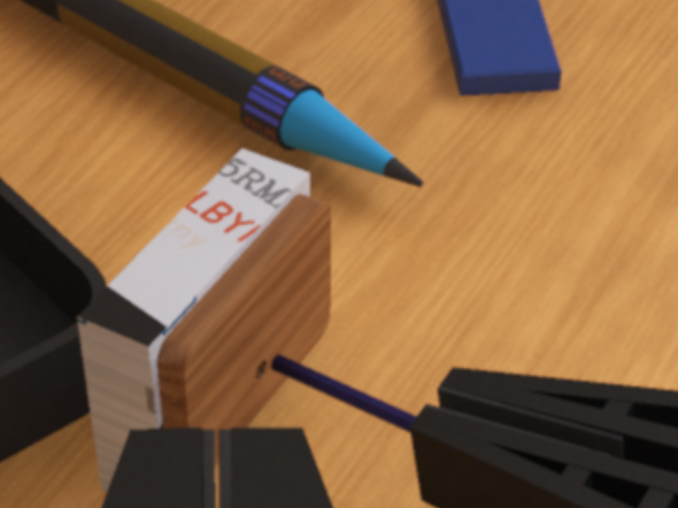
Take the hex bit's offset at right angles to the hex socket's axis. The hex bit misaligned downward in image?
No
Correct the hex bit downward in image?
Yes
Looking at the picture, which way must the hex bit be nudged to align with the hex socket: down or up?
Down
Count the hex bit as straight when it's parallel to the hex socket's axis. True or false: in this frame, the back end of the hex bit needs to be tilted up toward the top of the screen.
True
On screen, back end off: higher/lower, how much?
Lower, 2°
